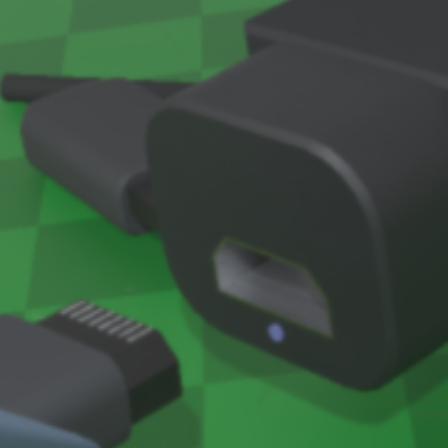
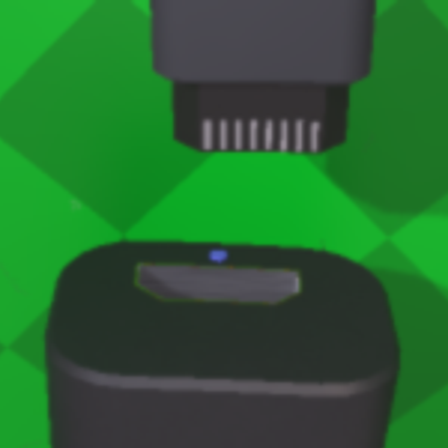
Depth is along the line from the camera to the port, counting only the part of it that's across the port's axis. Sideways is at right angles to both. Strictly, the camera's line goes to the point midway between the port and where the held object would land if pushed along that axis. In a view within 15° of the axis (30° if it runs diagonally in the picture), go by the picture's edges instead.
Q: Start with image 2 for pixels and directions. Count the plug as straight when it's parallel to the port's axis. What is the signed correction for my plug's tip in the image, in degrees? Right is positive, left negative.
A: -3°
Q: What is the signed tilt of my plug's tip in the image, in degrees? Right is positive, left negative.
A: 3°
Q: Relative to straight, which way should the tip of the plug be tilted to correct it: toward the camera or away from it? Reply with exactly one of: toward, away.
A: toward
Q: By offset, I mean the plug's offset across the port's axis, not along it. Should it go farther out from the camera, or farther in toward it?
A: Farther out from the camera, 1 mm.
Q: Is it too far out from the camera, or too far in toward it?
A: Too far in toward the camera, 1 mm.
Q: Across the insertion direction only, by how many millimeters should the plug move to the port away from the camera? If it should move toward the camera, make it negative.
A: +1 mm
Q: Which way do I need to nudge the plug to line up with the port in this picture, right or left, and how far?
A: Left, 3 mm
